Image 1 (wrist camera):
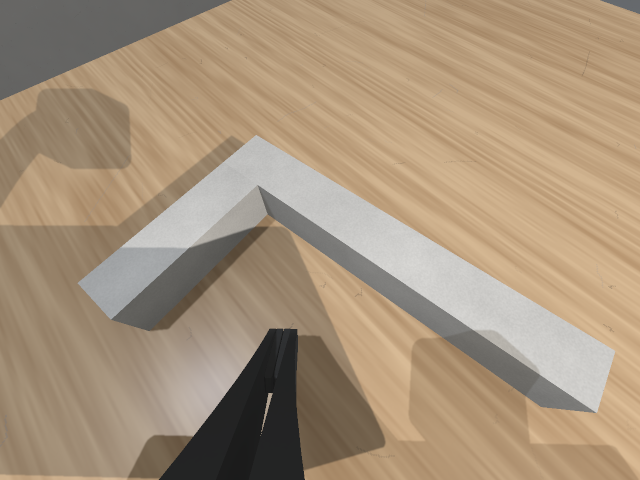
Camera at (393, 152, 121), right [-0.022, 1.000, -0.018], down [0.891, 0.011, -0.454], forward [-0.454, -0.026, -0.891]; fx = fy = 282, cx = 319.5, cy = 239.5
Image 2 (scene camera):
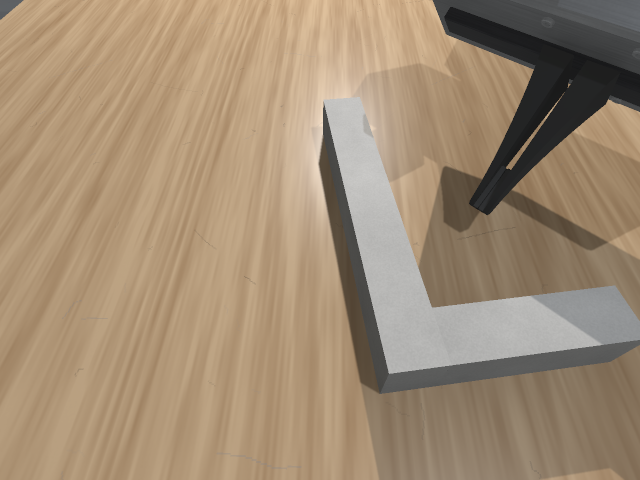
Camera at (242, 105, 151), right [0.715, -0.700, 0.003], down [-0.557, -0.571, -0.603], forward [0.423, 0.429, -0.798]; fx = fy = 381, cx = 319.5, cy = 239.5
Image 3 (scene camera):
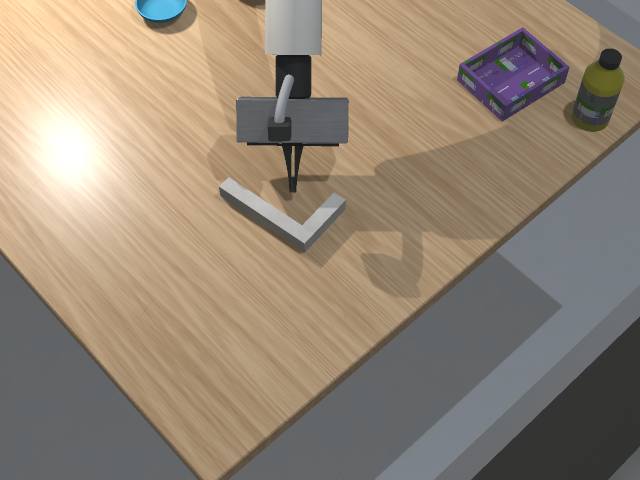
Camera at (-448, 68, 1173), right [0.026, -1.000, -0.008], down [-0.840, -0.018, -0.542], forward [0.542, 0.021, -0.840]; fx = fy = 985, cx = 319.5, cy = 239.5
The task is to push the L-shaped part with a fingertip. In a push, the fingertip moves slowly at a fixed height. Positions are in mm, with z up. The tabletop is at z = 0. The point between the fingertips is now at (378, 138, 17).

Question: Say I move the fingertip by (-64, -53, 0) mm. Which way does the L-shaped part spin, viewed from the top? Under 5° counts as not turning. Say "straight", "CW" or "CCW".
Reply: CW
